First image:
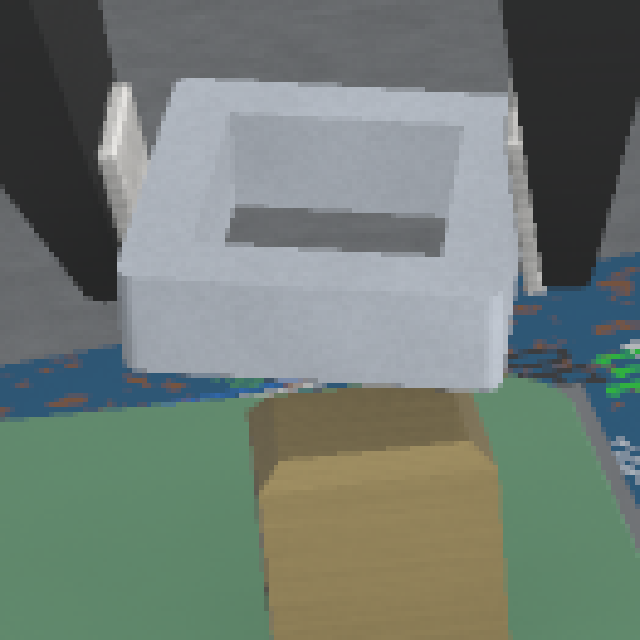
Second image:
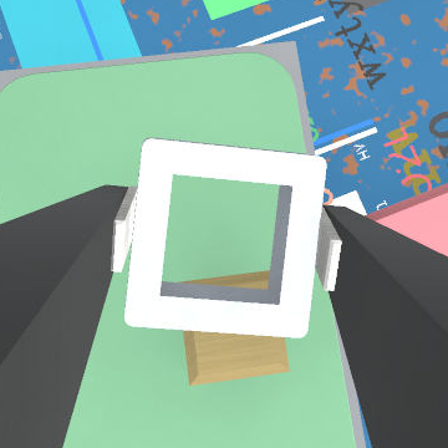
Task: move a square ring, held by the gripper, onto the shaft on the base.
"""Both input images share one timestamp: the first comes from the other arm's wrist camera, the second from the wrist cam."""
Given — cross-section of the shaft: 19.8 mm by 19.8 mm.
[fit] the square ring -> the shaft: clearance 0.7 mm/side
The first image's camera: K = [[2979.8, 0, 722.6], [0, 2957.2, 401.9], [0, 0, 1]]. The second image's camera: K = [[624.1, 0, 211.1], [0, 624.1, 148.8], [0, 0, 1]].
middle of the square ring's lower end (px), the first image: (334, 276)
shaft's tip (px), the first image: (367, 417)
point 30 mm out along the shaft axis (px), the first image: (339, 77)
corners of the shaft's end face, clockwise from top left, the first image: (269, 395), (449, 378), (470, 441), (279, 460)
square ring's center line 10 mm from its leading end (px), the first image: (332, 183)
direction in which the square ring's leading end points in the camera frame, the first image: [-0.06, 0.80, 0.60]
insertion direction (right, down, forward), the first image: [0.03, 0.93, 0.36]
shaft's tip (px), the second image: (233, 326)
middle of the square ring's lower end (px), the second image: (219, 230)
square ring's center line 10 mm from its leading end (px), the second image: (226, 240)
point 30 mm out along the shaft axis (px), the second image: (250, 332)
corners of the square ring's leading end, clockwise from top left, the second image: (142, 136), (311, 154), (293, 320), (124, 308)
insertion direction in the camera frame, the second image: [-0.05, 0.24, 0.97]
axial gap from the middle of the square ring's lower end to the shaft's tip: 7.1 mm
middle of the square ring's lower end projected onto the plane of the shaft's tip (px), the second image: (217, 234)
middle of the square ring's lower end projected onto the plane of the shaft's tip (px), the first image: (340, 349)

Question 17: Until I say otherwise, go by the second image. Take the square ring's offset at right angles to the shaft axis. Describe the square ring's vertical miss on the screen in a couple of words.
Too far up

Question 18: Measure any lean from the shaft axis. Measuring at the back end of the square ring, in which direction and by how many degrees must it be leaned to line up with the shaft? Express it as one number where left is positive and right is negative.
+4°

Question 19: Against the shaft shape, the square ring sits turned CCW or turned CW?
CW

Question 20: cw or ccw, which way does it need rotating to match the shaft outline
ccw

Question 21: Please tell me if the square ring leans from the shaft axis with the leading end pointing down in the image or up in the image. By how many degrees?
up, 17°

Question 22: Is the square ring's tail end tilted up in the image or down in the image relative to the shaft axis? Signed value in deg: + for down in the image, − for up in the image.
17

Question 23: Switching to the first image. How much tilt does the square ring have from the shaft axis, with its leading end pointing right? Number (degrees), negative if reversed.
-3

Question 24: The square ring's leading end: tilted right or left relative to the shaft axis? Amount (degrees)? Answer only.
left, 3°

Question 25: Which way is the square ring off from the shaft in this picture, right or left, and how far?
Left, 1.8 mm

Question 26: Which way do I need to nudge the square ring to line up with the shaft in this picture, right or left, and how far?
Right, 1.8 mm
